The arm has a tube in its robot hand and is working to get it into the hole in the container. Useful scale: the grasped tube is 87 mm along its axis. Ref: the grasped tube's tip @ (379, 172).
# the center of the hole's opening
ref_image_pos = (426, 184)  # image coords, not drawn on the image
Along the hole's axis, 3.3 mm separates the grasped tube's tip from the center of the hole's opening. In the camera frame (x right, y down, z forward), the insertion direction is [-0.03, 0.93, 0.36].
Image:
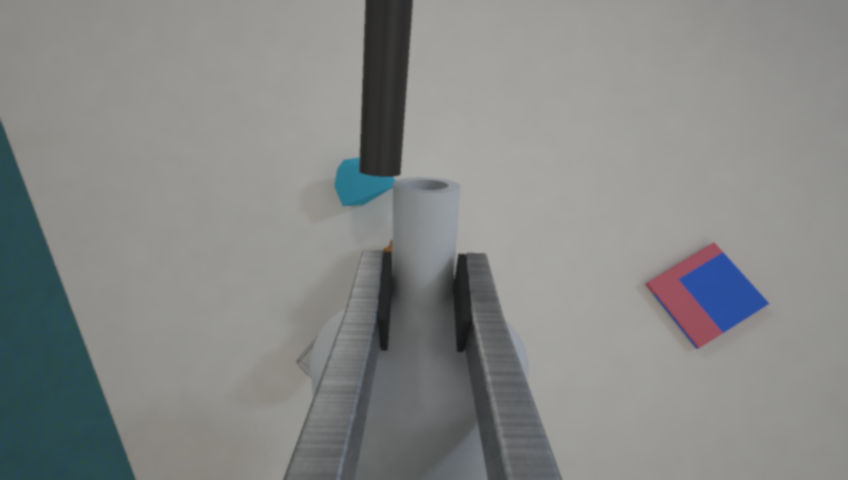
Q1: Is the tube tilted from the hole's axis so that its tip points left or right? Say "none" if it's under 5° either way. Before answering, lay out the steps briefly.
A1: Tip at (379, 172)
30 mm back along its center line: (387, 41)
If it were straight, that would be at (379, 40)
The difference has a component of 7.4 px right
At about 4.45 px/mm, that's 7.4 / 4.45 = 1.7 mm
Its tail end leans asin(1.7 / 30) = 3° that way, so its tip points left
So: none
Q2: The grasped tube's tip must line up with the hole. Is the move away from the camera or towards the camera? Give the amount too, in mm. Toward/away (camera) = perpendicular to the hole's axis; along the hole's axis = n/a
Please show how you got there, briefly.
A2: Tip at (379, 172), hole at (426, 184)
Gap along the axis ≈ 3.3 mm
Pushed straight in, it lands at (380, 185)
Its miss has a component of 2.1 px towards the camera
Scale that way ≈ 0.91 px/mm
Offset = 2.1 / 0.91 = 2.3 mm
So: Away, 2.3 mm
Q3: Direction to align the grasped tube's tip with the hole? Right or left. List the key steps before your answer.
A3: Tip at (379, 172), hole at (426, 184)
Gap along the axis ≈ 3.3 mm
Pushed straight in, it lands at (380, 185)
Its miss has a component of 46.7 px left
Scale that way ≈ 3.88 px/mm
Offset = 46.7 / 3.88 = 12.0 mm
So: Right
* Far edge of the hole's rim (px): (425, 179)
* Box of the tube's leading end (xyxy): [358, 168, 400, 177]
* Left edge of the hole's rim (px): (404, 183)
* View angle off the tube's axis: 79°
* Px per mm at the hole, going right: 3.8
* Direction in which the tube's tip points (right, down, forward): [-0.09, 0.93, 0.34]
